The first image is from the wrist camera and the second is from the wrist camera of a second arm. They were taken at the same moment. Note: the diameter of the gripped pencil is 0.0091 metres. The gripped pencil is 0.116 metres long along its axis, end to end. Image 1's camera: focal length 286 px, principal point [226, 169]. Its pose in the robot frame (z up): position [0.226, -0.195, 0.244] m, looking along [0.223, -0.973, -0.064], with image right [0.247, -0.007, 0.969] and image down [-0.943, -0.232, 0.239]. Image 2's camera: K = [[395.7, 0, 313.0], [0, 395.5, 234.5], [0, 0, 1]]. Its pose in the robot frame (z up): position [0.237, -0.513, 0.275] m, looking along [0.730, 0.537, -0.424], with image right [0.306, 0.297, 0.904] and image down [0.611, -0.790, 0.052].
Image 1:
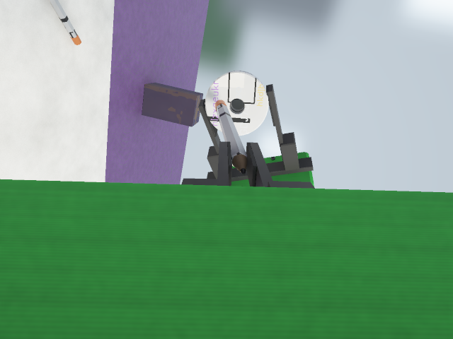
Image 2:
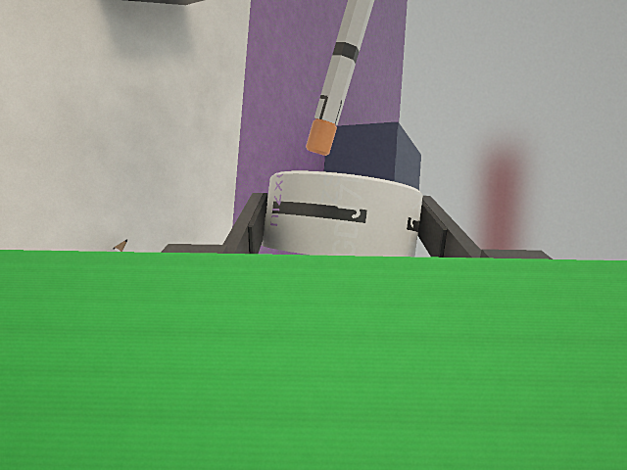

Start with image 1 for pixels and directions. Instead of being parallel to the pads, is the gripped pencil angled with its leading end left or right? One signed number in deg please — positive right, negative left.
-6.2
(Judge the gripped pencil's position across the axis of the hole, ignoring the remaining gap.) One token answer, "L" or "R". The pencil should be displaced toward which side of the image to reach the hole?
R
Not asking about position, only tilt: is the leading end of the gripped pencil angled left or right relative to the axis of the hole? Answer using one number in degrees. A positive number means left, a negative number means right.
11.4
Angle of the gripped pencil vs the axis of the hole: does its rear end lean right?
yes
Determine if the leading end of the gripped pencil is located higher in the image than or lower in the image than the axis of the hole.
higher
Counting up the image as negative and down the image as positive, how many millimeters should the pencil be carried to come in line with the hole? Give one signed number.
+3 mm
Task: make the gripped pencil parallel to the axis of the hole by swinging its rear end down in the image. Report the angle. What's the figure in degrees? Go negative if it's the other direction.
-6.9
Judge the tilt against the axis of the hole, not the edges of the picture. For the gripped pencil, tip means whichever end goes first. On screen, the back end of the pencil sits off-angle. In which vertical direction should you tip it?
Up
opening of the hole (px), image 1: [237, 106]
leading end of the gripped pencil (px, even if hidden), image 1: [220, 105]
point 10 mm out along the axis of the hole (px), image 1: [236, 108]
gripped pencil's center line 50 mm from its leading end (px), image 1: [227, 125]
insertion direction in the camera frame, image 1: [0.09, -0.36, 0.93]
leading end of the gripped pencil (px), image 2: [316, 152]
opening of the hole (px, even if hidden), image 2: [346, 185]
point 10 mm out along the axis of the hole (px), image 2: [350, 157]
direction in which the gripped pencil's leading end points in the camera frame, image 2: [-0.28, 0.94, 0.16]
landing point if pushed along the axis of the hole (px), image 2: [312, 183]
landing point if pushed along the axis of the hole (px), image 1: [221, 103]
